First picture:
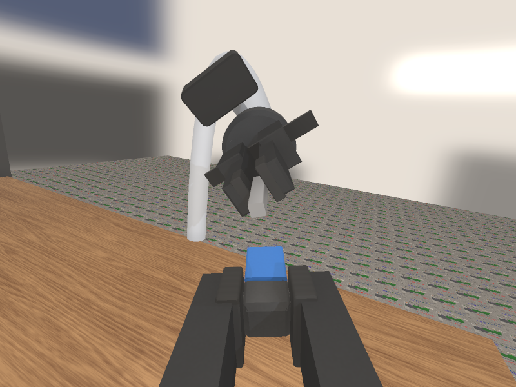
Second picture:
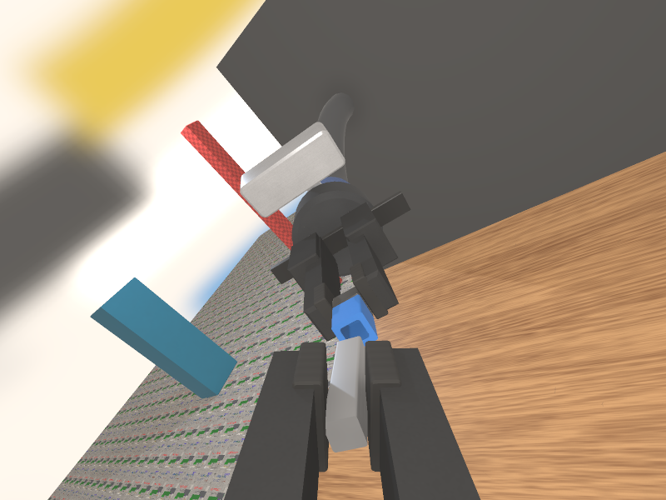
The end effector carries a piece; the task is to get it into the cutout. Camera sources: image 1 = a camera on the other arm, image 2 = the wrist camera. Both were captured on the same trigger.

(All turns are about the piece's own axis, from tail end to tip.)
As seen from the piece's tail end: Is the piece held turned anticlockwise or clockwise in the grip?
Anticlockwise

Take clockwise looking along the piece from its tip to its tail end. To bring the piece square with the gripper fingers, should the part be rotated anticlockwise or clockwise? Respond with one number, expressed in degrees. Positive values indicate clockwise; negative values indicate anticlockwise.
-18

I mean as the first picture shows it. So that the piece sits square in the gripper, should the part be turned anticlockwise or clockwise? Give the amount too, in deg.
Anticlockwise, 18°
